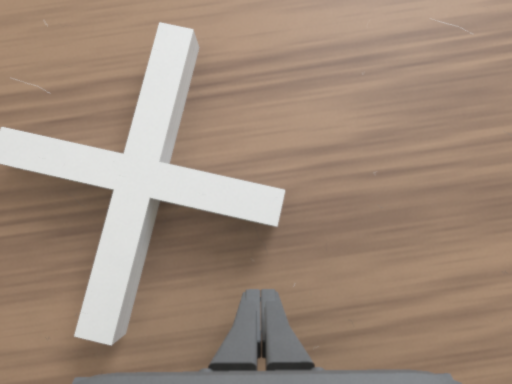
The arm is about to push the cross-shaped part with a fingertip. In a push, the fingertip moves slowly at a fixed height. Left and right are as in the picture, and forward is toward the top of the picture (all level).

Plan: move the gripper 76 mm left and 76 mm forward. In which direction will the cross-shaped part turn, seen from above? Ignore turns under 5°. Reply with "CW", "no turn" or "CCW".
no turn

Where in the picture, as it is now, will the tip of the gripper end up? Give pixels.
[105, 135]

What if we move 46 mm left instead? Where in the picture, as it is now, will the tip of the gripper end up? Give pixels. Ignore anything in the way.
[160, 296]

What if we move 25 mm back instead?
[260, 353]

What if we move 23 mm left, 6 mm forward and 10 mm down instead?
[214, 280]
